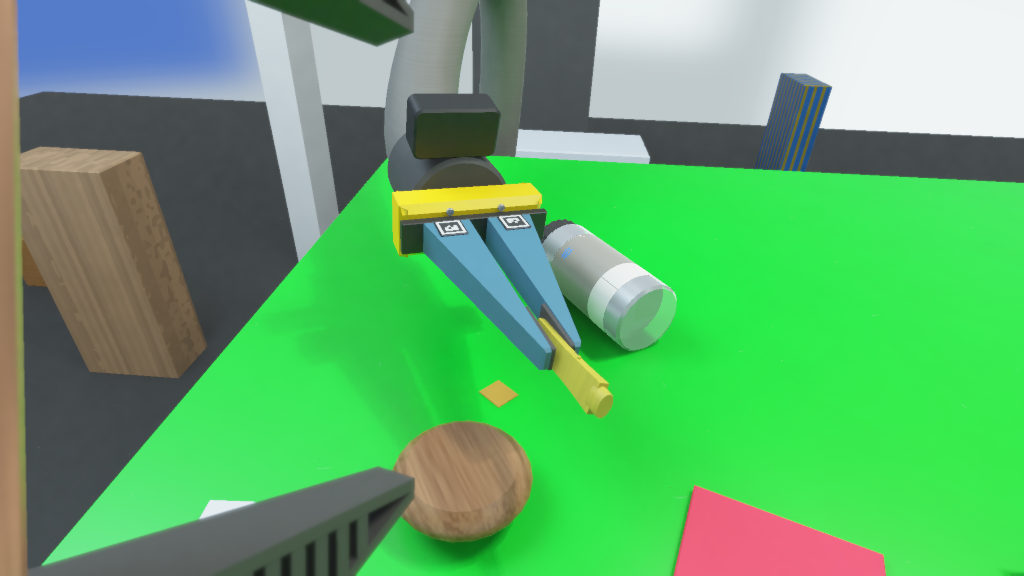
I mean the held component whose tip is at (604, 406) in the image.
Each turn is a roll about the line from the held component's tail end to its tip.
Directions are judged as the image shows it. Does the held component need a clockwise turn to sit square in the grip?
No
